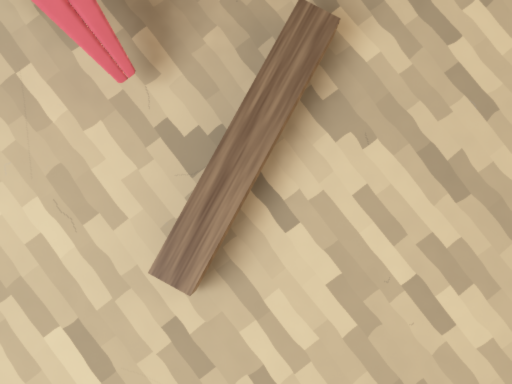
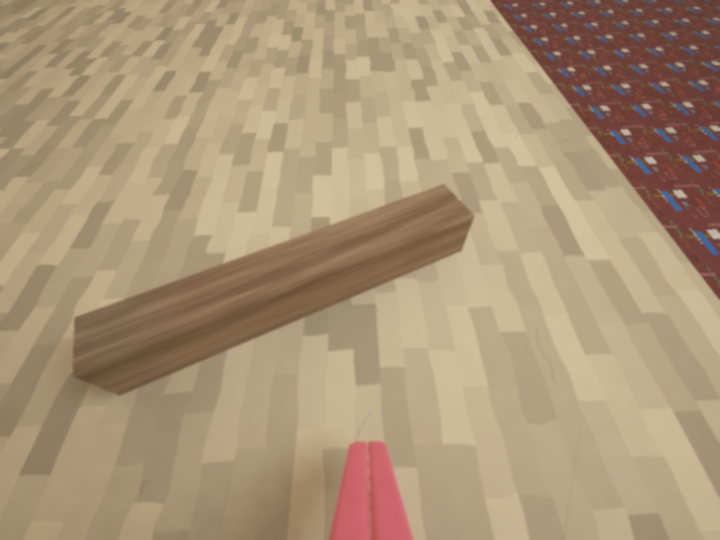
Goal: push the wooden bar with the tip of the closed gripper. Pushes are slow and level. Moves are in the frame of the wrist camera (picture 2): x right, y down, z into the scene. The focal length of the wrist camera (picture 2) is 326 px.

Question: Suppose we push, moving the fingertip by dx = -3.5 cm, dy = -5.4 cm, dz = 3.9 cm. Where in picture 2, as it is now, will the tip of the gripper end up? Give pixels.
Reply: [276, 255]

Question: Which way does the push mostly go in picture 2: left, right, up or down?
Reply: up

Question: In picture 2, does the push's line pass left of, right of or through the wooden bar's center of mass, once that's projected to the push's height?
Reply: Left of it

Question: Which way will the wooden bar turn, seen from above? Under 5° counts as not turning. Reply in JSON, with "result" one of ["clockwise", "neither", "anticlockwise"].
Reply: {"result": "clockwise"}
